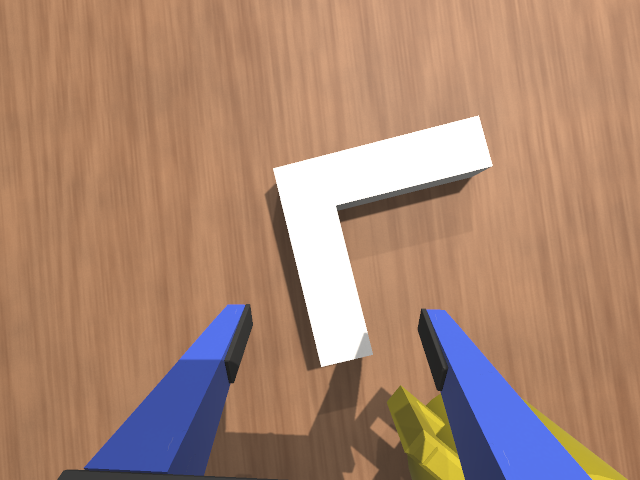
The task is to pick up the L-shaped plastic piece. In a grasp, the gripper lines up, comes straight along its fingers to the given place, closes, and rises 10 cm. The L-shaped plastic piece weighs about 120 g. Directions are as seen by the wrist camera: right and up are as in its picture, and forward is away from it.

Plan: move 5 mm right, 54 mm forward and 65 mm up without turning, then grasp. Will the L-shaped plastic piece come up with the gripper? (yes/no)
no

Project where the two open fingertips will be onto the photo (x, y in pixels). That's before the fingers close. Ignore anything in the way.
[280, 178] and [398, 179]

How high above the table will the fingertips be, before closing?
16 mm
